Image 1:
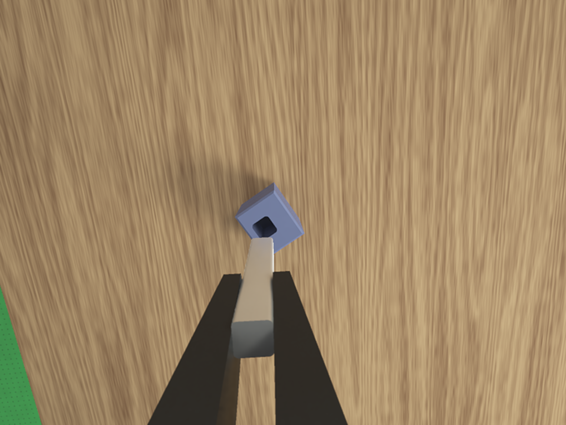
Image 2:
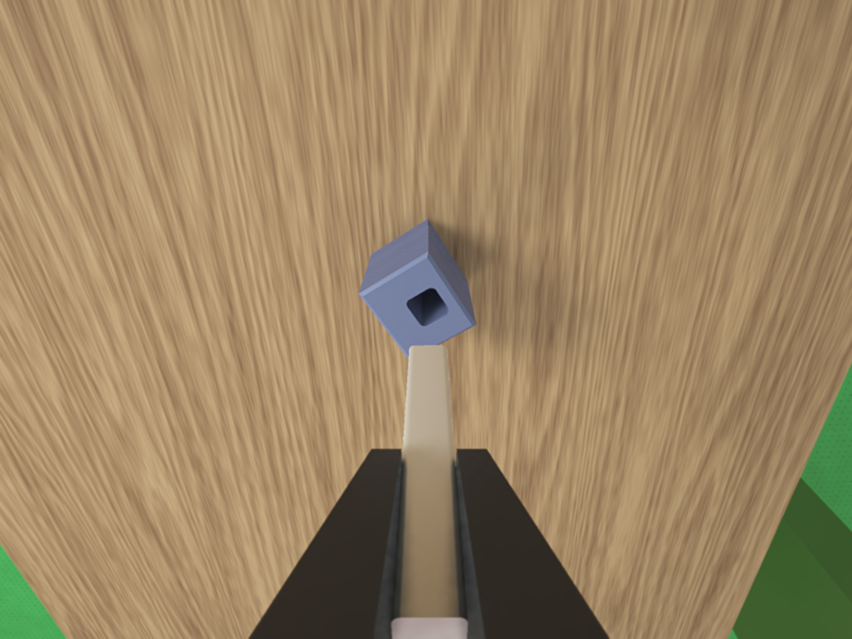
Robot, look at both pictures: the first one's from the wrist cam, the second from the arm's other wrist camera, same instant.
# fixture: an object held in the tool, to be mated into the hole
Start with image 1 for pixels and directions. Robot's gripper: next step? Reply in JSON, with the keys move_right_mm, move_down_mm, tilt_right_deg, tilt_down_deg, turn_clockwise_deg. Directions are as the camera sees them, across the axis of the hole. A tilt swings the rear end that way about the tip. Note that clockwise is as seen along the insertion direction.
{"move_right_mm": 0.1, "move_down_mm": -0.4, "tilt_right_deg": 0, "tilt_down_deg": 0, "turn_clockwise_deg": -32}
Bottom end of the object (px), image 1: (262, 248)
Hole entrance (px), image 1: (264, 228)
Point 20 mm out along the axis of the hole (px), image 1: (263, 237)
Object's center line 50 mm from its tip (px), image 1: (258, 291)
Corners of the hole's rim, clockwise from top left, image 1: (250, 225), (267, 214), (278, 230), (262, 241)
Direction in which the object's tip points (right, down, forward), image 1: [-0.04, -0.21, 0.98]
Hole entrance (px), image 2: (427, 307)
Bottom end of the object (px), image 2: (428, 361)
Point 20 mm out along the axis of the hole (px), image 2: (427, 332)
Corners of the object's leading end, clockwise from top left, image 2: (409, 345), (447, 345), (446, 377), (409, 377)
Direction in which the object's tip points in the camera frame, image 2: [0.00, -0.46, 0.89]
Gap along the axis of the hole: 39.0 mm
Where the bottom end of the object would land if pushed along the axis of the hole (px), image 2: (428, 306)
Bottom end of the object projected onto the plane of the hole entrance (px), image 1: (264, 229)
